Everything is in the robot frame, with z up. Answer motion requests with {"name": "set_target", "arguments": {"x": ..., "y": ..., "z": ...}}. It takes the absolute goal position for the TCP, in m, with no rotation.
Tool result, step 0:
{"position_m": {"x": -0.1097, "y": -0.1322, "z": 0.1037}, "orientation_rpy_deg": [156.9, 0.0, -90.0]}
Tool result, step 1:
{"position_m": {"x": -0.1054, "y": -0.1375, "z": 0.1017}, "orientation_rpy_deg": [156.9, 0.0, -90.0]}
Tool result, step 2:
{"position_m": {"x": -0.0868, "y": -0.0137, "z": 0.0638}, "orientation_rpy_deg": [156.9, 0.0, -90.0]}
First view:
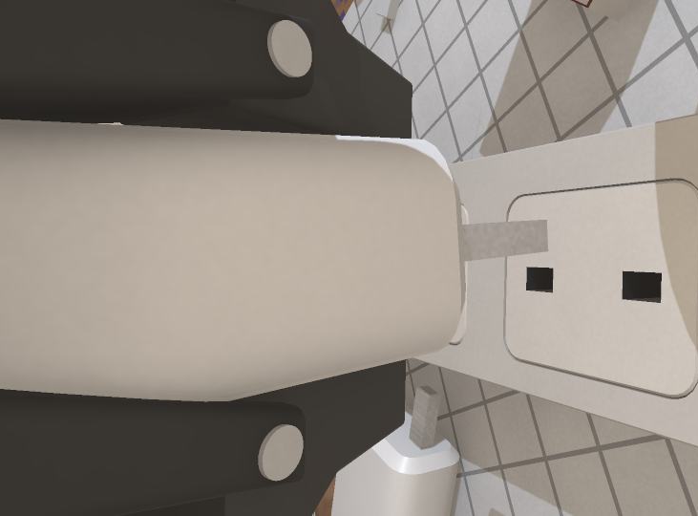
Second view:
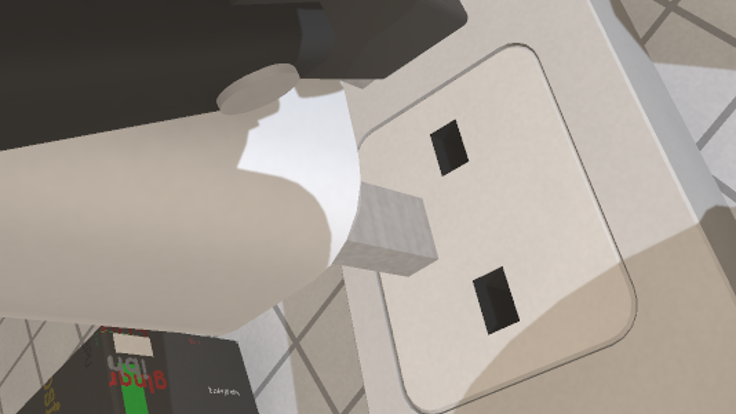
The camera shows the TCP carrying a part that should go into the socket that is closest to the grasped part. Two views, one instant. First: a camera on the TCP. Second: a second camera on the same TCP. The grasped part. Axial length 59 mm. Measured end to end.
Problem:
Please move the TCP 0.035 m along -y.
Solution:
{"name": "set_target", "arguments": {"x": -0.0868, "y": -0.0487, "z": 0.0638}}
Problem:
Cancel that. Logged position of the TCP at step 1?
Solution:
{"x": -0.1054, "y": -0.1375, "z": 0.1017}
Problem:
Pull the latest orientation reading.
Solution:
[156.9, 0.0, -90.0]
